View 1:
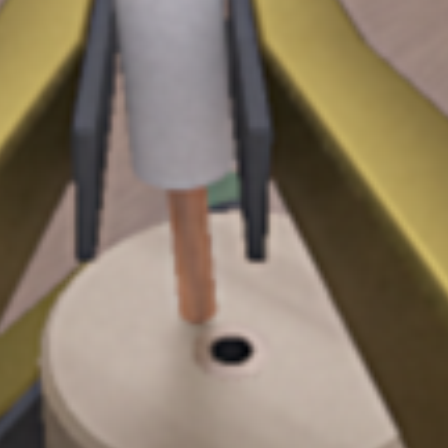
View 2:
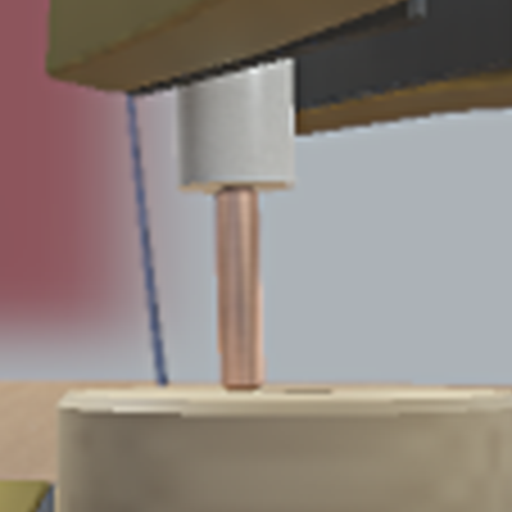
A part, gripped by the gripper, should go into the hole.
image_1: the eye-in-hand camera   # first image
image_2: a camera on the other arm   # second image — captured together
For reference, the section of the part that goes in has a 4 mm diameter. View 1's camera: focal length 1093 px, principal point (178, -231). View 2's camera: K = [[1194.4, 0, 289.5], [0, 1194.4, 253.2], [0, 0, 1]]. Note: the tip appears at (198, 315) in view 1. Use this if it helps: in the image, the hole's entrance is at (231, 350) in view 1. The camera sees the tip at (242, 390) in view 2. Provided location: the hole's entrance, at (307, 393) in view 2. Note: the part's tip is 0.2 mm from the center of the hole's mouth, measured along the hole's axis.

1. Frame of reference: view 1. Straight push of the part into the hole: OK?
No. Swing the part's rear end 3 degrees to the right, pivoting on its tip. Shift the part 3 mm to the right and 5 mm toward the viewer. Then guide it straight in.

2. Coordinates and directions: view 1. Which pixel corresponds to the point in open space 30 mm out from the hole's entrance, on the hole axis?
(221, 72)

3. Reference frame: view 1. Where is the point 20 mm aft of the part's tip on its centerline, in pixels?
(182, 140)

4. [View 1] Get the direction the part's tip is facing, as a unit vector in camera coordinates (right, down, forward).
[0.09, 0.98, 0.19]

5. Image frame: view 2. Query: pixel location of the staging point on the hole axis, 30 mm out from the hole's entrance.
(307, 55)

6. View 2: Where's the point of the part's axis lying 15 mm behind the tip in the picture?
(237, 221)

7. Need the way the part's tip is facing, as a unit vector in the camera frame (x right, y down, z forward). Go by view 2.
[0.03, 1.00, -0.05]

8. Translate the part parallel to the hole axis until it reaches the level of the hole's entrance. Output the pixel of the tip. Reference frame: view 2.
(242, 392)

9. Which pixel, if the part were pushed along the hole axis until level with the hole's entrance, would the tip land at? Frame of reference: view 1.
(198, 317)

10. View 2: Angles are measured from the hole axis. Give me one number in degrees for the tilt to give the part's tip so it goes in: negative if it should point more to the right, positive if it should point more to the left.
+2°
